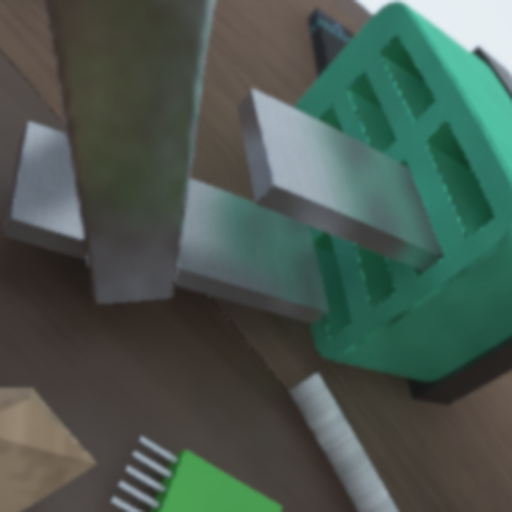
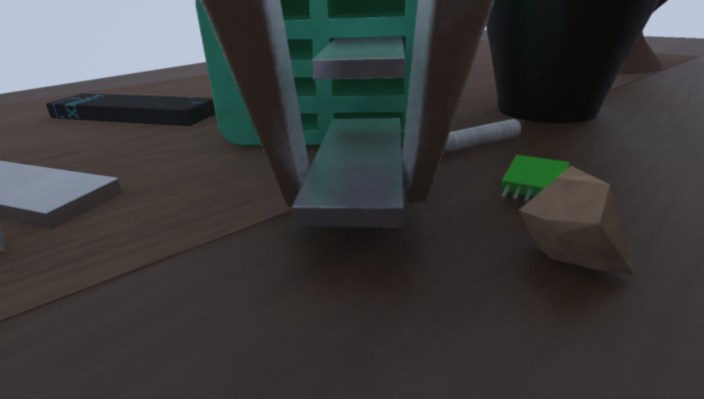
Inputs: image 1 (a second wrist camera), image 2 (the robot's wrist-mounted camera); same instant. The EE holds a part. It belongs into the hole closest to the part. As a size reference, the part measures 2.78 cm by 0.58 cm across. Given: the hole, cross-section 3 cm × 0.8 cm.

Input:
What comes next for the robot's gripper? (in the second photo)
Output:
It's lined up and straight, so slide it straight in.
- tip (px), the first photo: [311, 271]
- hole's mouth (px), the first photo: [329, 281]
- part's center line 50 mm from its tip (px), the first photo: [137, 213]
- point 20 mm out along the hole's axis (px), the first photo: [270, 261]
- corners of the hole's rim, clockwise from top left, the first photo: [310, 244], [328, 228], [351, 323], [329, 337]
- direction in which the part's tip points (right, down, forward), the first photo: [0.90, 0.28, 0.34]
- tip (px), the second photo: [366, 125]
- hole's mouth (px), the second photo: [368, 121]
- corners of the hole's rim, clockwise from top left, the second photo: [333, 113], [403, 112], [403, 130], [334, 131]
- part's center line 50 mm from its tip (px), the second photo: [356, 173]
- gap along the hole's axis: 6.8 mm
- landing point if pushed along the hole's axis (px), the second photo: [367, 120]
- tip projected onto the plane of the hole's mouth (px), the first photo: [330, 278]
